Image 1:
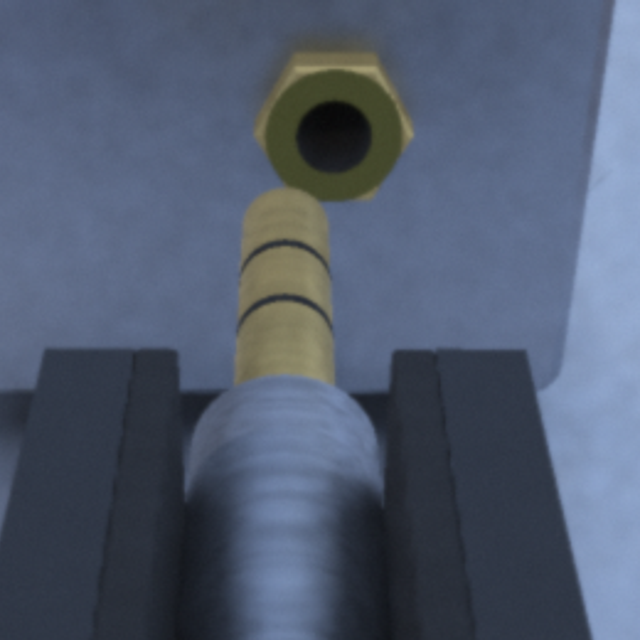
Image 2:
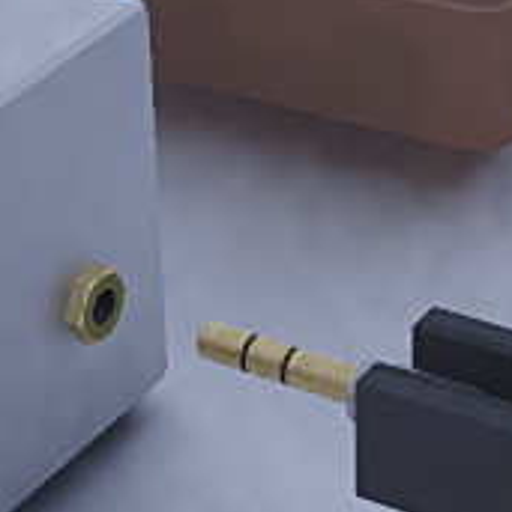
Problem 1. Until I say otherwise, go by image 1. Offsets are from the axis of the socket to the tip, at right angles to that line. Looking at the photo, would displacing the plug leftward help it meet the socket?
No
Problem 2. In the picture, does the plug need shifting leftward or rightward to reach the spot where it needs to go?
It needs shifting rightward.
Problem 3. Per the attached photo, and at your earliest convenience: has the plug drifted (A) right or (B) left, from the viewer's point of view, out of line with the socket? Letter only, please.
B
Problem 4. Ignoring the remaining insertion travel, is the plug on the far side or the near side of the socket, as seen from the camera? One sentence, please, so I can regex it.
It is on the near side.
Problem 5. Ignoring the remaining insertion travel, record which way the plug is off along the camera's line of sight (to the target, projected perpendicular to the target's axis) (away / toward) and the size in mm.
Toward, 3 mm
